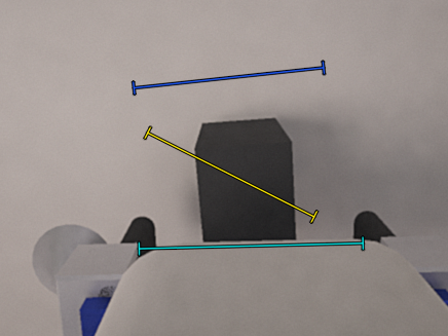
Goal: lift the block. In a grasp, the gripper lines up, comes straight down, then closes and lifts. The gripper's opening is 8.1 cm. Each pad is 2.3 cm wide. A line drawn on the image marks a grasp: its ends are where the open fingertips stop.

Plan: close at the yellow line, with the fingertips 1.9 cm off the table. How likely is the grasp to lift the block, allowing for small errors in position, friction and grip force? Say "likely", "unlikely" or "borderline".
likely
